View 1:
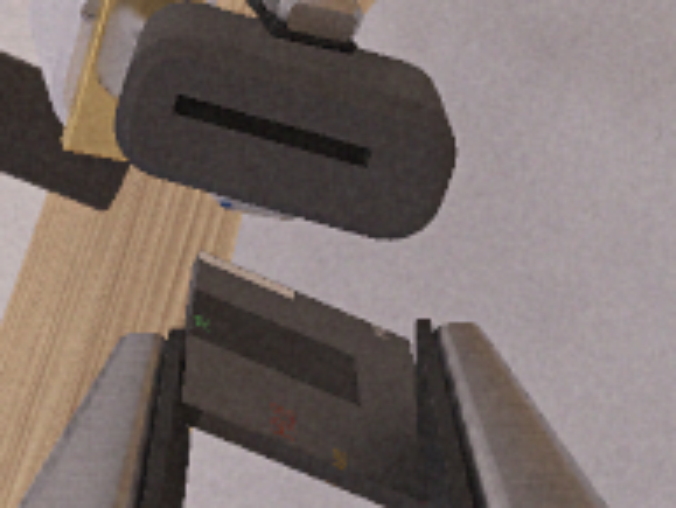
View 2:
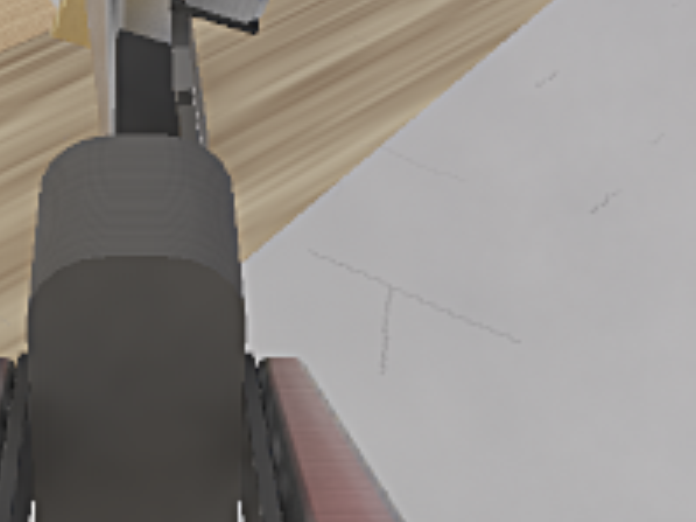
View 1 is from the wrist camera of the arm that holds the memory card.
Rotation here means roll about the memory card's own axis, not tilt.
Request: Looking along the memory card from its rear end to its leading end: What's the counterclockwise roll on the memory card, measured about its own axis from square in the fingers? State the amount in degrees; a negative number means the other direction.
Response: -27
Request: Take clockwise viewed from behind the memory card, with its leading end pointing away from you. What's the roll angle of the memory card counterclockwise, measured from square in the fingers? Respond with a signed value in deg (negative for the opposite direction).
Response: -27
